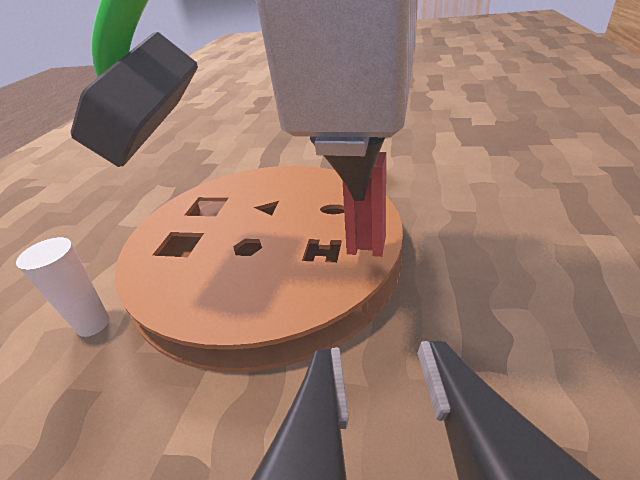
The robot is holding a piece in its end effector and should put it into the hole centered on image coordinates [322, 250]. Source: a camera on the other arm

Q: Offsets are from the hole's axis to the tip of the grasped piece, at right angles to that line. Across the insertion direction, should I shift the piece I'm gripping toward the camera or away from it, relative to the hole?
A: I should shift it away from the camera.
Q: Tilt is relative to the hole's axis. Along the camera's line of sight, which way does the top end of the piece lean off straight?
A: Away from the camera
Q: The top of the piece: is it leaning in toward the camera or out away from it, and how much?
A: Out away from the camera, 5 degrees
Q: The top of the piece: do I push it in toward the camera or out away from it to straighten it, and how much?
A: In toward the camera, 5 degrees
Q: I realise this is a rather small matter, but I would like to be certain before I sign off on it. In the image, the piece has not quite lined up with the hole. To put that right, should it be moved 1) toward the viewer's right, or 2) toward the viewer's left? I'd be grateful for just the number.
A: 2
